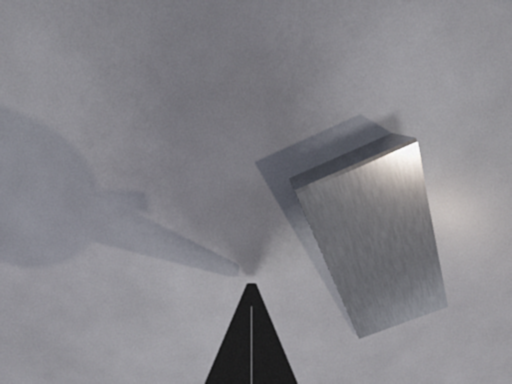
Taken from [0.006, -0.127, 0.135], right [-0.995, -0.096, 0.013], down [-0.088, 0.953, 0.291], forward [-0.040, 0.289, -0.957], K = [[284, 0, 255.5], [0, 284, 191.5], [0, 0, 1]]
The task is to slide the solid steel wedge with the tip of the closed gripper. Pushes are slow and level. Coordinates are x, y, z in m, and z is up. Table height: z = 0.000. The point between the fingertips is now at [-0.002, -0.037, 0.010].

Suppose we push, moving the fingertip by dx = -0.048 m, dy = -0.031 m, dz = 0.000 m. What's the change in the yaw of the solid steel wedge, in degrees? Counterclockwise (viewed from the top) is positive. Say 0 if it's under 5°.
0

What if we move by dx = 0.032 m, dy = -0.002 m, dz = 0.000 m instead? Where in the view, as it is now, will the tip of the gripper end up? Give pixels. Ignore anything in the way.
[189, 280]
